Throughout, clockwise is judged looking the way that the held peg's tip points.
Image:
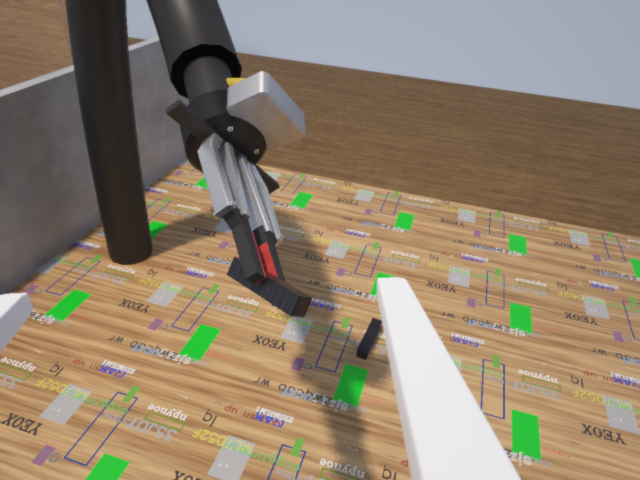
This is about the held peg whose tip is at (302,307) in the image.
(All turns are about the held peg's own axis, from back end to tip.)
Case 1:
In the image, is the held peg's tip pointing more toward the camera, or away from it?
toward
